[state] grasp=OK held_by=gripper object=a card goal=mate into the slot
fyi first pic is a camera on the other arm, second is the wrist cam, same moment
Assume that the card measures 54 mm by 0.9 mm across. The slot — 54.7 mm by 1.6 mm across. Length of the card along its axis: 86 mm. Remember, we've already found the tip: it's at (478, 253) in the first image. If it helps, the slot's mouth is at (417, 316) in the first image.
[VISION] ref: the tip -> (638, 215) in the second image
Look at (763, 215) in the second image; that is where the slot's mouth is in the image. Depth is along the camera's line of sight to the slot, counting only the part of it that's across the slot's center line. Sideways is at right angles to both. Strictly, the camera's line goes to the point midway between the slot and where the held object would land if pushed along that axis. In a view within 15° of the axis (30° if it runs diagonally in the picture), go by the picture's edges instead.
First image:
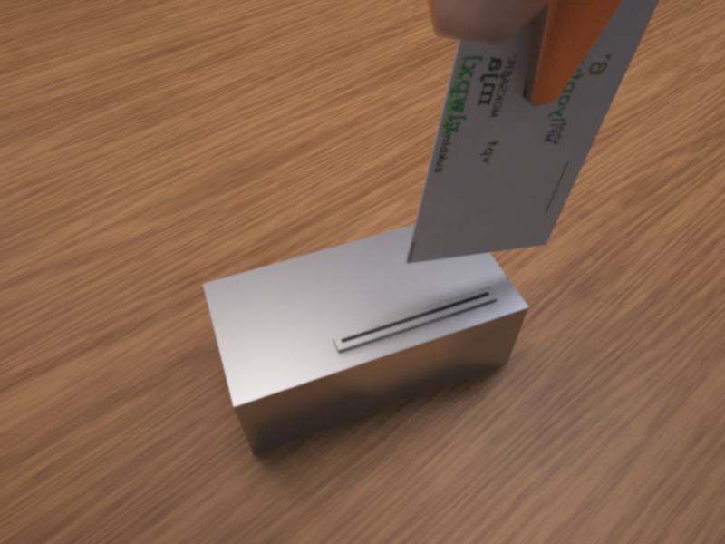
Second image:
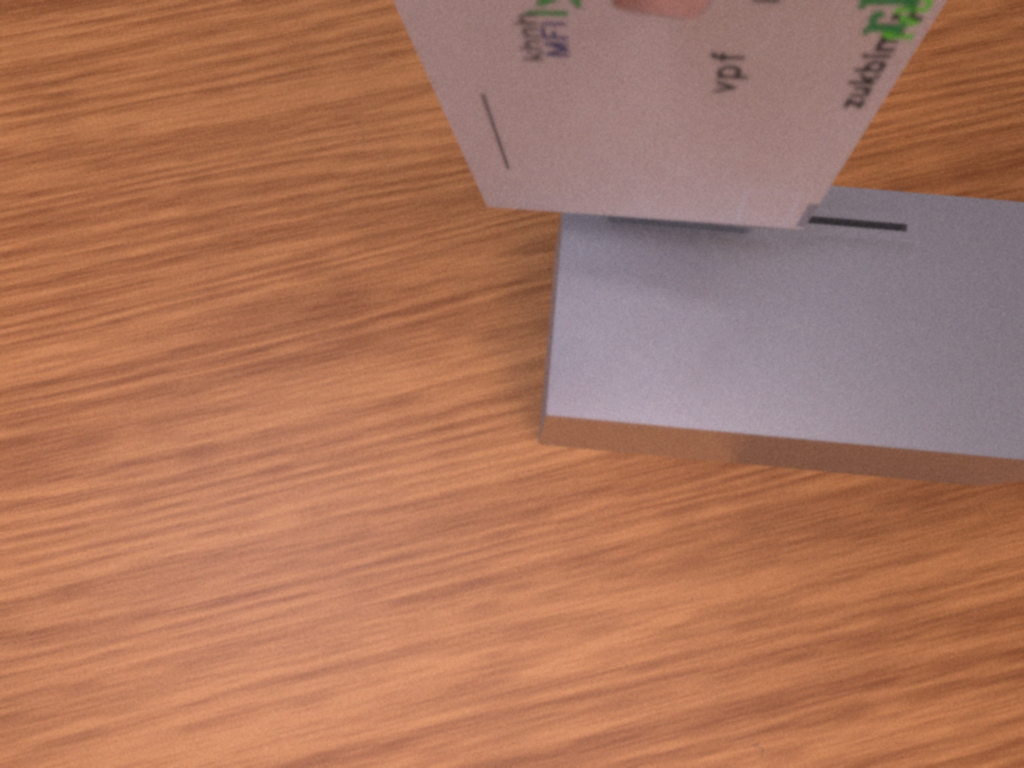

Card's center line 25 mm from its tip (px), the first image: (500, 193)
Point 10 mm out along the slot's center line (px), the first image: (419, 298)
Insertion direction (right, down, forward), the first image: [0.00, 0.64, 0.76]
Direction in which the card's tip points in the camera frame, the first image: [-0.12, 0.72, 0.68]
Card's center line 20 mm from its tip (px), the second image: (641, 157)
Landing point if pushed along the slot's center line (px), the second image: (627, 245)
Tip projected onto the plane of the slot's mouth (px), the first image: (473, 276)
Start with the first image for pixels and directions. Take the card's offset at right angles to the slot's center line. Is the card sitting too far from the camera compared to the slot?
Yes
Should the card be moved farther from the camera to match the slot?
No
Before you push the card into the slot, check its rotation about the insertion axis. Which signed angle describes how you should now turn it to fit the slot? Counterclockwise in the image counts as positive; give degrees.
+3°
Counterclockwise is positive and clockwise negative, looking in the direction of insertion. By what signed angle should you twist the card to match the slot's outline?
+3°
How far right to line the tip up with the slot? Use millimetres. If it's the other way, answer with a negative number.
-16.3
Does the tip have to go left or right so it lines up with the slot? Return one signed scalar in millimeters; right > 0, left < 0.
-16.3
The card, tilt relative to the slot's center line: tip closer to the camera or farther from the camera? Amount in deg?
8° closer
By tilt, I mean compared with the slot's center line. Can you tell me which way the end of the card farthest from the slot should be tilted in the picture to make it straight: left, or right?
Left
